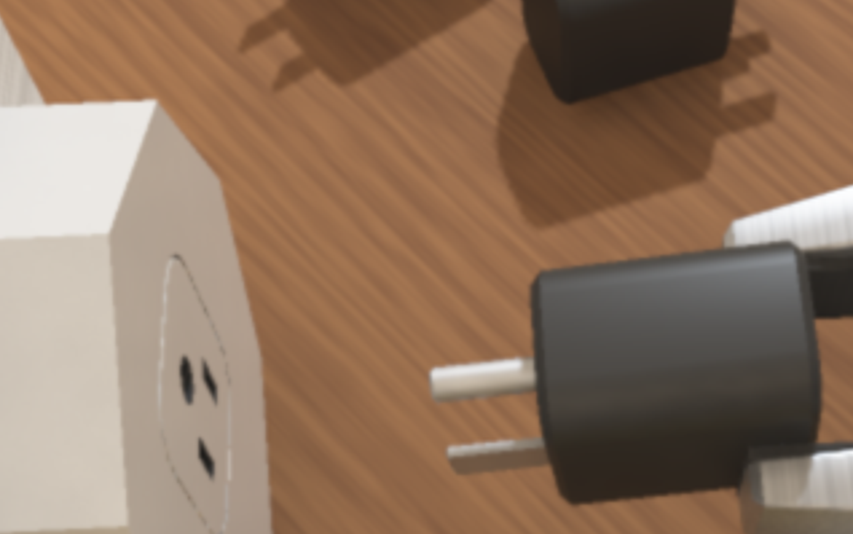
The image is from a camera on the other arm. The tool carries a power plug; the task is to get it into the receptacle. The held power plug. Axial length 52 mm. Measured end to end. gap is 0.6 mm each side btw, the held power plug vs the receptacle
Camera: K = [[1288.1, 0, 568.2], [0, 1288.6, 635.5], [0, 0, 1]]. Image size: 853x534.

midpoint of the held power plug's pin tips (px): (441, 406)
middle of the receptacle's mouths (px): (198, 402)
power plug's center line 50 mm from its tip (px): (795, 365)
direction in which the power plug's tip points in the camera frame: [-0.99, 0.10, 0.09]
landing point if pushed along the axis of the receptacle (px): (201, 417)
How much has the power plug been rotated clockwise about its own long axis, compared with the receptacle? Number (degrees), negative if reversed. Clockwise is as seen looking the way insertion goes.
-2
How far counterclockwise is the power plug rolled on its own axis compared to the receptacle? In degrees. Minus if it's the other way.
2
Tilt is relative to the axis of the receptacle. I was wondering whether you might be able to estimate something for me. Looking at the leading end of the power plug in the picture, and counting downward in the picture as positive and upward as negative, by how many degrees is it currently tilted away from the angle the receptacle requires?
+4°
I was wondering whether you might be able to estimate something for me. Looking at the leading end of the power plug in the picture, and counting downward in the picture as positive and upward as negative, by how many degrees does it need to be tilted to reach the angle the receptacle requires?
-4°
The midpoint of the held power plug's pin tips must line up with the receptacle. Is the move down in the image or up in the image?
up
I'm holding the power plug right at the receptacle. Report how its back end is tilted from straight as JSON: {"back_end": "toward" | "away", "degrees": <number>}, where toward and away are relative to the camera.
{"back_end": "toward", "degrees": 6}
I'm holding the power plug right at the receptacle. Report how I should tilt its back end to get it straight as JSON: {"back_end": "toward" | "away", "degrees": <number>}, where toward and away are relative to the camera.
{"back_end": "away", "degrees": 6}
